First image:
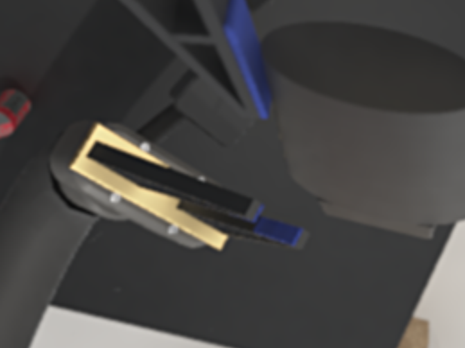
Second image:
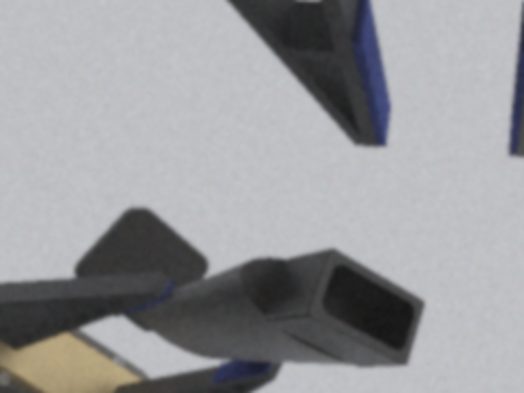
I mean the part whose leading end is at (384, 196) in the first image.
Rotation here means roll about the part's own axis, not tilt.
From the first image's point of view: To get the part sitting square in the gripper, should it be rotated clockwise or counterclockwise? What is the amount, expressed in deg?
counterclockwise, 9°
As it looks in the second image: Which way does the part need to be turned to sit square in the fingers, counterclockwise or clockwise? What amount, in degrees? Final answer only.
clockwise, 9°
